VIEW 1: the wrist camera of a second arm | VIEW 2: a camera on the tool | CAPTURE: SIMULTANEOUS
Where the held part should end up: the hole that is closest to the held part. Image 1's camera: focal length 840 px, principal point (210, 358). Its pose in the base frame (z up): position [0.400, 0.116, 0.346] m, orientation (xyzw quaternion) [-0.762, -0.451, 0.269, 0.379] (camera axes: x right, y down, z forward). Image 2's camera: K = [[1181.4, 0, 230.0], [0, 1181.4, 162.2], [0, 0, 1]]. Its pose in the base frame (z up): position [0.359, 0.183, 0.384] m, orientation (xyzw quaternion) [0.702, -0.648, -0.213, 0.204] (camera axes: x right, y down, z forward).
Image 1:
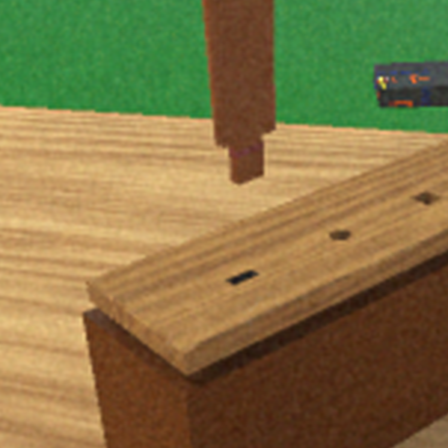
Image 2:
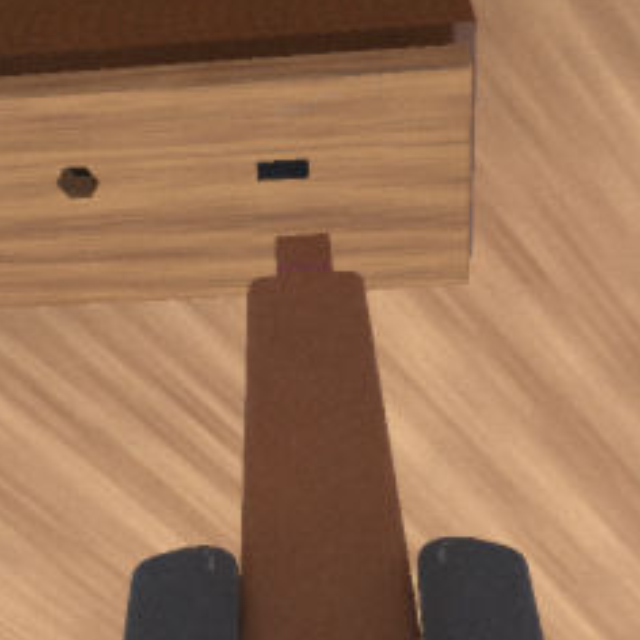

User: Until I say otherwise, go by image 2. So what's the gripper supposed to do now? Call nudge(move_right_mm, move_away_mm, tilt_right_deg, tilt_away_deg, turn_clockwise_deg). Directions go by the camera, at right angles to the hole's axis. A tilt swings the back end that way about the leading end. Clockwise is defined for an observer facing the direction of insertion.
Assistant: nudge(-2.0, 5.9, -1, 2, 0)
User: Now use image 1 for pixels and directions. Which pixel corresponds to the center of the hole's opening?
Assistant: (242, 277)
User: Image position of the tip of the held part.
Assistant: (247, 178)
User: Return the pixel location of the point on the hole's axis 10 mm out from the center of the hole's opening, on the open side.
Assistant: (239, 226)
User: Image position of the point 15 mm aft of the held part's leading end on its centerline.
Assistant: (242, 84)
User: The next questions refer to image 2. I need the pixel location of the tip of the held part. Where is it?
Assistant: (302, 242)
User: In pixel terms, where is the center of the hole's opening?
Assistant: (282, 169)
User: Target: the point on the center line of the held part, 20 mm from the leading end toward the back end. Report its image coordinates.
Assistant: (312, 387)
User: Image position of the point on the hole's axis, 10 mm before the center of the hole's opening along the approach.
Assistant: (283, 222)
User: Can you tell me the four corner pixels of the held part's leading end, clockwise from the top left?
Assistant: (275, 236), (329, 232), (330, 248), (276, 252)
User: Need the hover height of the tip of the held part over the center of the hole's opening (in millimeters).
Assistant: 21 mm
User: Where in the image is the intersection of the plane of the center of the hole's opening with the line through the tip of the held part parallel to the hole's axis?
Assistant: (299, 126)
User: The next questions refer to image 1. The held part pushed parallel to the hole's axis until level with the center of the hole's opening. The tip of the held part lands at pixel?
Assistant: (252, 294)
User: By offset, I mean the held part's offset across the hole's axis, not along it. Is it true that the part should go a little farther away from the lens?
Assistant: Yes
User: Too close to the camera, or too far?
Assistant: Too close.
